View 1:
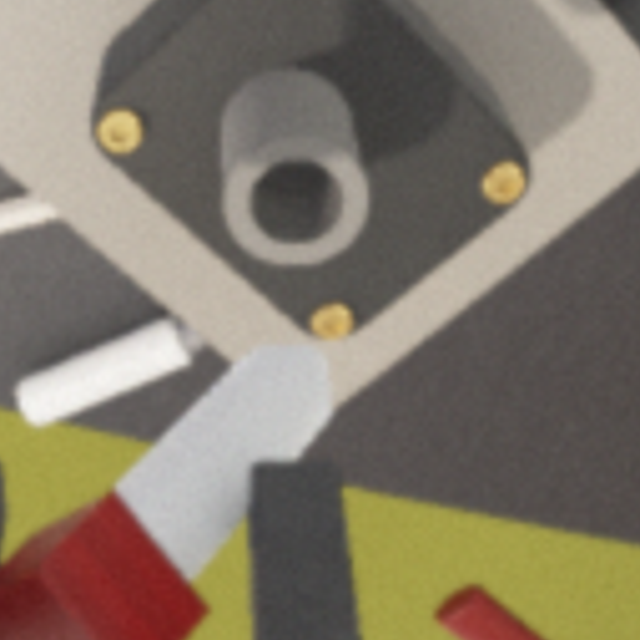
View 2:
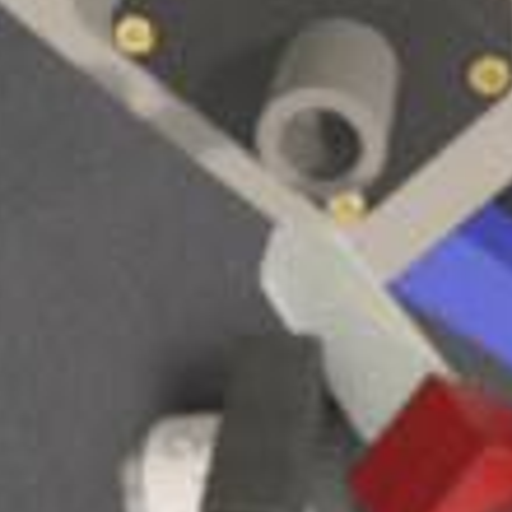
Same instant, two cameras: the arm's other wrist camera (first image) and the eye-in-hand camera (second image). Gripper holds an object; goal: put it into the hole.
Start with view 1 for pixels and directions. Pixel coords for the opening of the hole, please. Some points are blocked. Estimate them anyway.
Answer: [296, 202]
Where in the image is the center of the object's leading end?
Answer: [312, 359]
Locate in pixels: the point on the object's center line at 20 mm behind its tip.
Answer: [224, 456]
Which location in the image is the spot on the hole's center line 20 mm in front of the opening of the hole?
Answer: [306, 283]
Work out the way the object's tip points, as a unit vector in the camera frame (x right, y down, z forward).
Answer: [0.49, -0.44, 0.75]
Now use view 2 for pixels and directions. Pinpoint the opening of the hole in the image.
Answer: [320, 145]
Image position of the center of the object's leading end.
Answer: [285, 235]
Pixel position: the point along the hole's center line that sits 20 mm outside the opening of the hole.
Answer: [300, 225]
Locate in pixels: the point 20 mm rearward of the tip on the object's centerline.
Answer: [351, 329]
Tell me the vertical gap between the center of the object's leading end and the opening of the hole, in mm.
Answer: 28.8
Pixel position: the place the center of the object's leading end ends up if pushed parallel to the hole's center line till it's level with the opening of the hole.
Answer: [316, 117]
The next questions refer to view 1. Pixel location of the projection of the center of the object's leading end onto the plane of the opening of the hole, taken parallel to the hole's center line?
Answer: [296, 234]
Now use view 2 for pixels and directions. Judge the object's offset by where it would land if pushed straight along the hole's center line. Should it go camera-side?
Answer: No.
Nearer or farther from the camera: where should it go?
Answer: farther
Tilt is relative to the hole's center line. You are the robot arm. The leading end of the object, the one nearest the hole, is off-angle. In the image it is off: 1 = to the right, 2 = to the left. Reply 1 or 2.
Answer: 2
